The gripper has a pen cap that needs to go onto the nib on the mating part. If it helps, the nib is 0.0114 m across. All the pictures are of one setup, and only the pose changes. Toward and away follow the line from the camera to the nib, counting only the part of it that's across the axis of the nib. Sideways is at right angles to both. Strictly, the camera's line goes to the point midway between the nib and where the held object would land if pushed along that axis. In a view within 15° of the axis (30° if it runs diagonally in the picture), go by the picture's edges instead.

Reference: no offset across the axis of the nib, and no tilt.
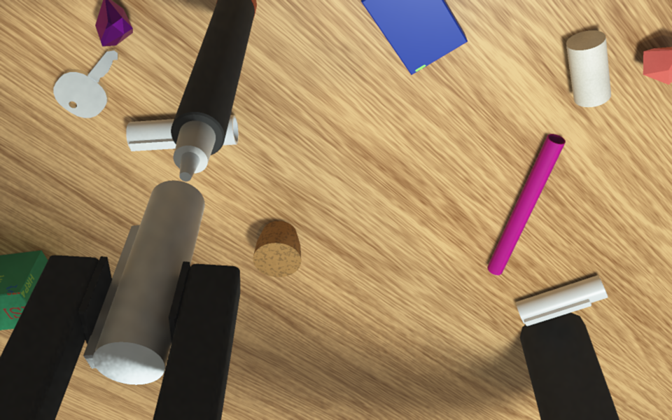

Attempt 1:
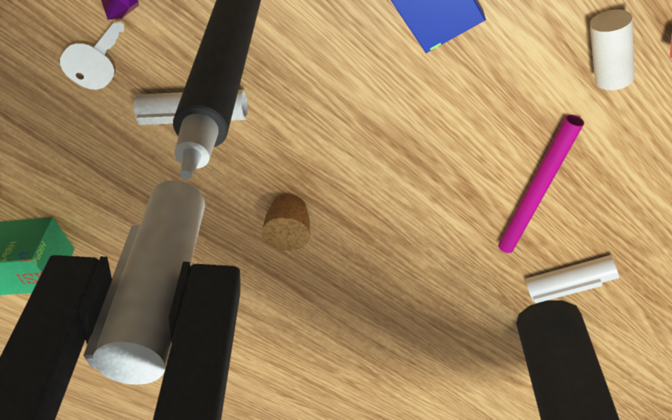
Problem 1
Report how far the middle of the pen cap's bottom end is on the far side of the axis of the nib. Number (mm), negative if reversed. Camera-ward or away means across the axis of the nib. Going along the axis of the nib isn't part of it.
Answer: 2.0
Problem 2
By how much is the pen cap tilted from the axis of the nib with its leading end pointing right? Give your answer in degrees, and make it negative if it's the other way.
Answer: 0
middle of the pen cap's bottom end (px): x=178, y=200
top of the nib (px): x=186, y=174

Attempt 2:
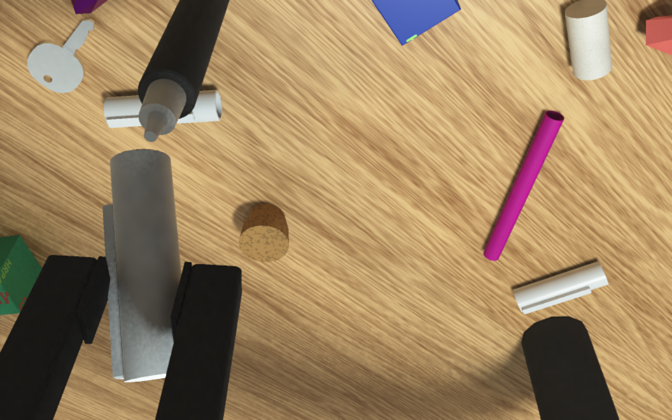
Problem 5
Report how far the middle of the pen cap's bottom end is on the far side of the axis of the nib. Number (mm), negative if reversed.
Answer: 0.0
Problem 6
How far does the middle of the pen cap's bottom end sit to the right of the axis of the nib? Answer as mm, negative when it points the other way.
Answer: -0.1
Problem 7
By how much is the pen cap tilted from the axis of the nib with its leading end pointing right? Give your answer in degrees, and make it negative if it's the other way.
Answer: -23
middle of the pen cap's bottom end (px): x=140, y=160
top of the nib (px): x=150, y=136

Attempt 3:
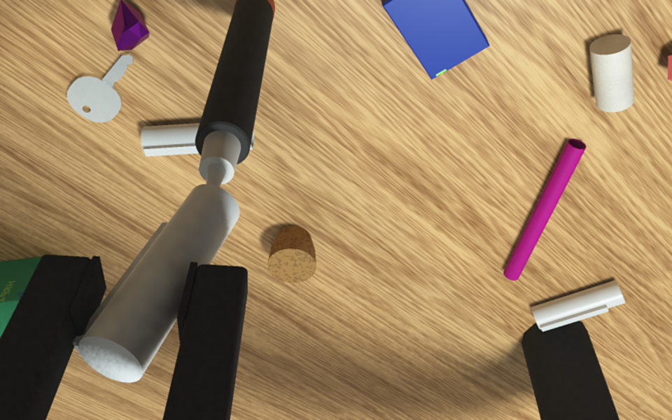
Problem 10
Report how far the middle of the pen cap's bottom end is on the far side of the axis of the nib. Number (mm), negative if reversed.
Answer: 0.3
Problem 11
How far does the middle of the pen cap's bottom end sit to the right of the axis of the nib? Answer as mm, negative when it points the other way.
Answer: 1.7
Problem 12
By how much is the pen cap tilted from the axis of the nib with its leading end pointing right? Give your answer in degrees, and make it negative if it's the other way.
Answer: 15
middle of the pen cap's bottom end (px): x=214, y=205
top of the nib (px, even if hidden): x=212, y=189
